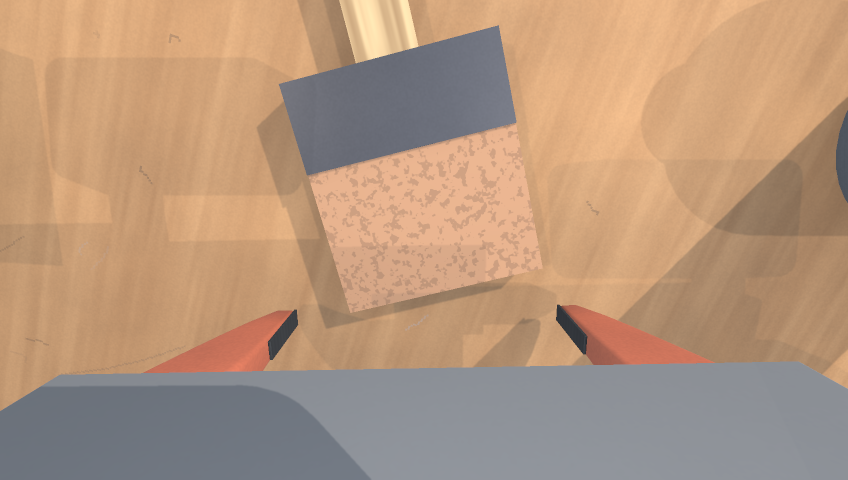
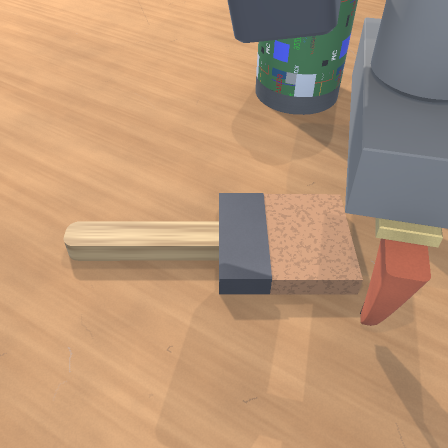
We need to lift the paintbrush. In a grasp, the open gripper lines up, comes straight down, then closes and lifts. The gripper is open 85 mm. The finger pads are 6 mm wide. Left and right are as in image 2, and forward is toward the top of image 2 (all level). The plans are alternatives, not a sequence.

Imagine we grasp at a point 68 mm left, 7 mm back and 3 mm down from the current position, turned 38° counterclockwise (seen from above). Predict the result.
It's held firmly, and lifts cleanly.

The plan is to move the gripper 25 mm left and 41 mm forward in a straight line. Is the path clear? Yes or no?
No

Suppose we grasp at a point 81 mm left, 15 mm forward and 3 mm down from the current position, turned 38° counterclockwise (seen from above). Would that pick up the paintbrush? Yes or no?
No

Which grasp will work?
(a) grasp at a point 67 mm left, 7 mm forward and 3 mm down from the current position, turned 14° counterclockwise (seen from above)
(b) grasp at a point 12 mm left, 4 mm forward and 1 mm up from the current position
(a)

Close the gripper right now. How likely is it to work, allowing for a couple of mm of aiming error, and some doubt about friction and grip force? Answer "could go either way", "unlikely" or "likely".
unlikely
